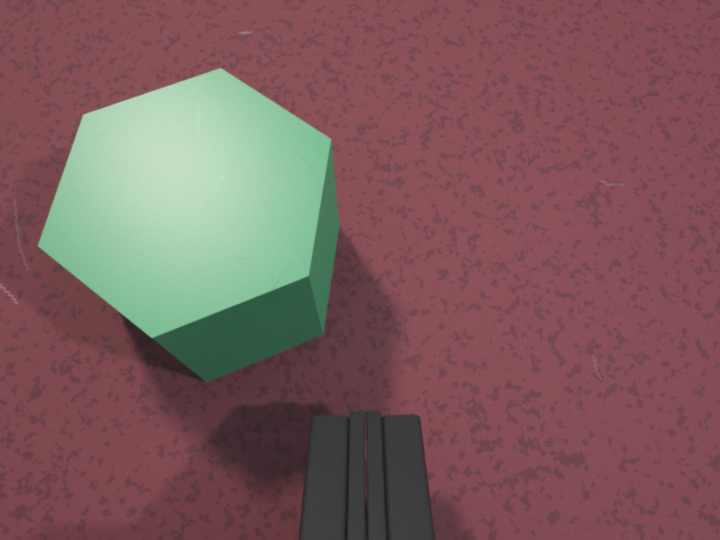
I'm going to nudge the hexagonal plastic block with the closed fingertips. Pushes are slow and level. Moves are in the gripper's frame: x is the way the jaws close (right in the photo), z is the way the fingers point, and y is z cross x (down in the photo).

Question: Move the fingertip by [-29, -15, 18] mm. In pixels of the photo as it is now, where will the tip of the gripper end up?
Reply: [205, 323]

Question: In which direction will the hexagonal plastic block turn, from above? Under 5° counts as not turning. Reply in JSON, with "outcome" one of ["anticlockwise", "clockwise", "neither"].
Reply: {"outcome": "clockwise"}

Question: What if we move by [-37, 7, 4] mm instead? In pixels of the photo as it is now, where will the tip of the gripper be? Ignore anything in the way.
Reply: [162, 470]
